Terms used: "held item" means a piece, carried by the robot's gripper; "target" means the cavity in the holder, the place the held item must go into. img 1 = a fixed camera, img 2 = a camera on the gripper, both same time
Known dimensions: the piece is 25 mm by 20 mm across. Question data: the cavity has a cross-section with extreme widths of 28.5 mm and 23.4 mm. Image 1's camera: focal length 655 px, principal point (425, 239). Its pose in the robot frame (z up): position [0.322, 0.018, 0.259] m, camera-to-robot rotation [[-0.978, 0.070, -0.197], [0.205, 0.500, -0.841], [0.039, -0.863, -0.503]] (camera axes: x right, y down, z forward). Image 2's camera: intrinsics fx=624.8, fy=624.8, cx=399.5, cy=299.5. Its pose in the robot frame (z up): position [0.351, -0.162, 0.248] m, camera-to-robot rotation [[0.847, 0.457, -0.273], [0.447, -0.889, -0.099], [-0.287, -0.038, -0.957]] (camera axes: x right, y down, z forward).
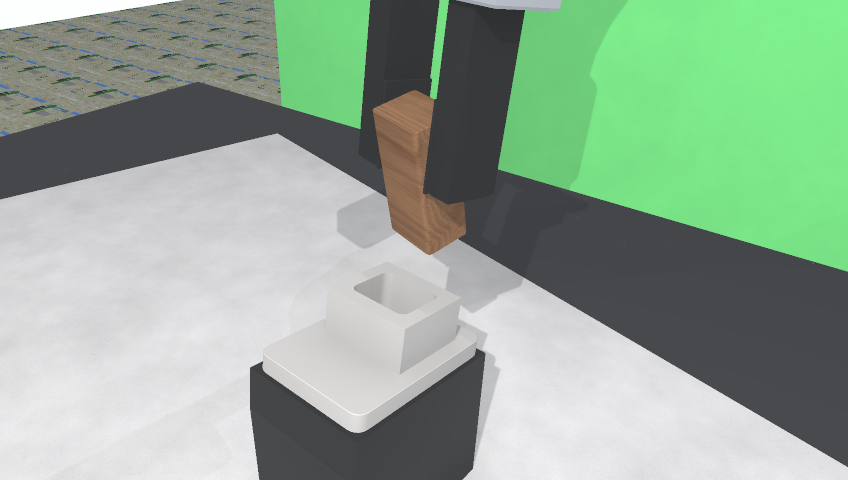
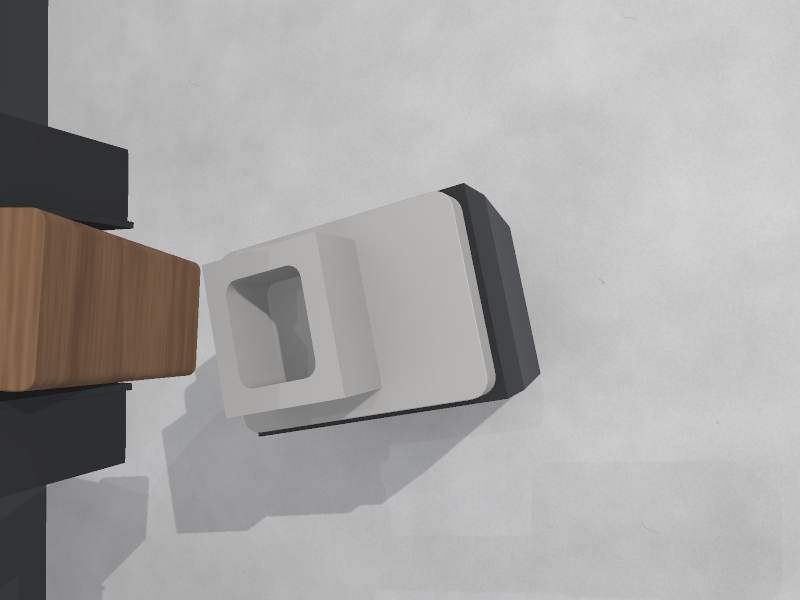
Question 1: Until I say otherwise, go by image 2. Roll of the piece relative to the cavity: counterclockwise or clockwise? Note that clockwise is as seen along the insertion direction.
clockwise
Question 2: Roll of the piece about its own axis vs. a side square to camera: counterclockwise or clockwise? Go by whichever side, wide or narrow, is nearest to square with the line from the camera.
counterclockwise
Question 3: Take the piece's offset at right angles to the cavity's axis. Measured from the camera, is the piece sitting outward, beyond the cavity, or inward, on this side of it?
Outward
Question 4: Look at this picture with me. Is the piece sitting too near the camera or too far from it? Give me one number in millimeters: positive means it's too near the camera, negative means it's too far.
-11.2 mm
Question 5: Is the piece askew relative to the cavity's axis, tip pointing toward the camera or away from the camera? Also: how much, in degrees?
19° away
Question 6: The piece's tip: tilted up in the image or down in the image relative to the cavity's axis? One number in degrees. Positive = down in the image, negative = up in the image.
3
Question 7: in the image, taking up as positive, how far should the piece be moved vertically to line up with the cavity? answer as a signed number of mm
-3.2 mm
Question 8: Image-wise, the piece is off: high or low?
High
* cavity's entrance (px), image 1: (395, 292)
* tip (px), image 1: (428, 230)
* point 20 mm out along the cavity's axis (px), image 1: (400, 248)
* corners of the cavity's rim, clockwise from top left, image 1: (349, 287), (388, 270), (440, 296), (403, 316)
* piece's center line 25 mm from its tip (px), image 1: (422, 178)
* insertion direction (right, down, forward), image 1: [-0.12, 0.90, 0.41]
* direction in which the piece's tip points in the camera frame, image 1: [0.10, 0.77, 0.64]
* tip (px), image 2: (154, 317)
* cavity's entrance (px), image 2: (269, 327)
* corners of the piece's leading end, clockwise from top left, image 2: (114, 261), (201, 262), (195, 375), (108, 373)
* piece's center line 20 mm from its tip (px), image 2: (104, 312)
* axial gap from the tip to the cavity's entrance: 26.9 mm
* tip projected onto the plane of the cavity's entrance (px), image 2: (233, 316)
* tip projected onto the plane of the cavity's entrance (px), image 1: (421, 288)
